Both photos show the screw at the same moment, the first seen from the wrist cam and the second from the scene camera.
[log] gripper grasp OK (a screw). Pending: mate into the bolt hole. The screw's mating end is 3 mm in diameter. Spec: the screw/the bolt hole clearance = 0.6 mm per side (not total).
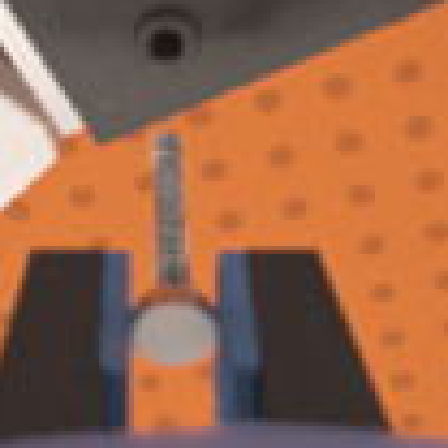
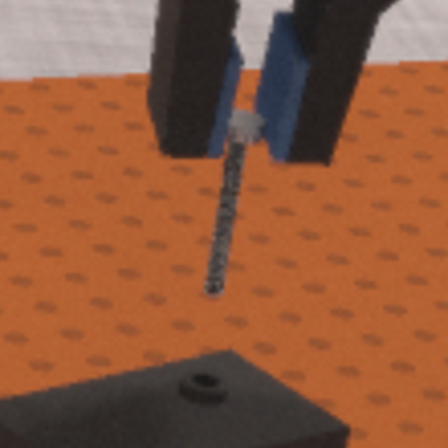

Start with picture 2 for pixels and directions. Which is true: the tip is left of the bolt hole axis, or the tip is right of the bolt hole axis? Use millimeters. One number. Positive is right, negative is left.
-0.9
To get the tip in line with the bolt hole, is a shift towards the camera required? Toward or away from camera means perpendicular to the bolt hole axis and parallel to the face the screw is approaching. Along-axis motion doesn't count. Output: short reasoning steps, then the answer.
Picture 2: tip at (213, 292), bolt hole at (204, 379)
Picture 1: tip at (167, 140), bolt hole at (166, 45)
Let g be the gap along the axis, d the offset away from picture 2's camera, and s the offset to the right in picture 2
s ≈ -0.9 mm
In picture 2 it looks 12.7 mm out along the axis: 0.91 g + 0.42 d = 12.7
In picture 1 it looks 9.6 mm out along the axis: 0.53 g + 0.8 d - 0.27 s = 9.6
Solving: g = 12.3 mm, d = 3.5 mm
=> yes
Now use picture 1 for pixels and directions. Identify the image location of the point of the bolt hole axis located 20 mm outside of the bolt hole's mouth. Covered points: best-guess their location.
(171, 158)
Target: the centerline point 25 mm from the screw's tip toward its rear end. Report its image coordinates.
(173, 316)
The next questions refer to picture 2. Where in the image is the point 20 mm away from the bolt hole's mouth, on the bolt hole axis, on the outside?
(225, 254)
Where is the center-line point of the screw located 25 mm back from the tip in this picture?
(239, 133)
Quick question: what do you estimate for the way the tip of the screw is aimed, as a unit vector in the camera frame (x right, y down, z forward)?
[-0.12, 0.91, 0.39]
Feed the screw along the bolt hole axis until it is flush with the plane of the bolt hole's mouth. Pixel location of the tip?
(200, 368)
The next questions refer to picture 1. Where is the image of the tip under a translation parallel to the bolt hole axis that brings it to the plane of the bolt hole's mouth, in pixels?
(165, 73)
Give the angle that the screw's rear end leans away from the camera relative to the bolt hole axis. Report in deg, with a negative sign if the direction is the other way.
0
